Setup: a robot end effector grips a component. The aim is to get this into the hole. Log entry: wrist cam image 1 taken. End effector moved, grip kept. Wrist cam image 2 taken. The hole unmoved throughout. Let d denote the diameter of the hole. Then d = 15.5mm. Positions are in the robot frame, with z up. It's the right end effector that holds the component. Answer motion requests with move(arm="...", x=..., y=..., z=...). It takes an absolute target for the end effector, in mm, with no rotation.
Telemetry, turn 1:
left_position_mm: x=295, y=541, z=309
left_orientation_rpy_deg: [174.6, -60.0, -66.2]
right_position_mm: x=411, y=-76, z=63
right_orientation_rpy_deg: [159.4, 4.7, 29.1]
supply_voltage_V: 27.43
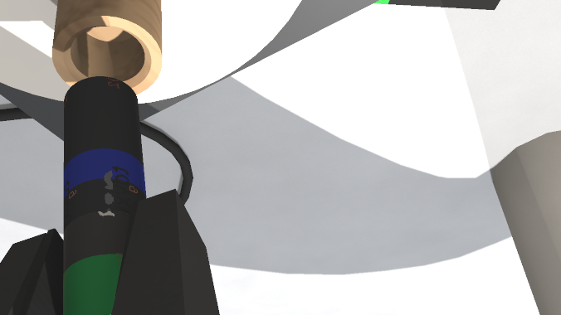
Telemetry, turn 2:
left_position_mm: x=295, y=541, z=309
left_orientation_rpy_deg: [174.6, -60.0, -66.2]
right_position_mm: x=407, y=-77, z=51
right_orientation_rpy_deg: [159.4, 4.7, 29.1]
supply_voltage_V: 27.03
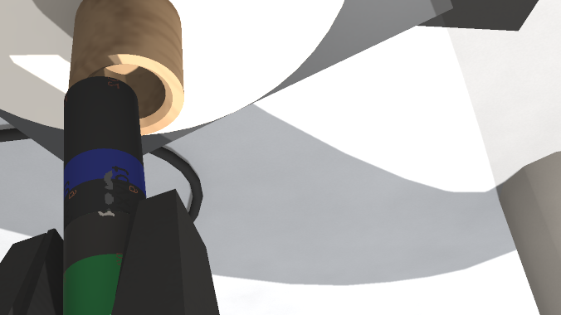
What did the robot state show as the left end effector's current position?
x=295, y=541, z=309
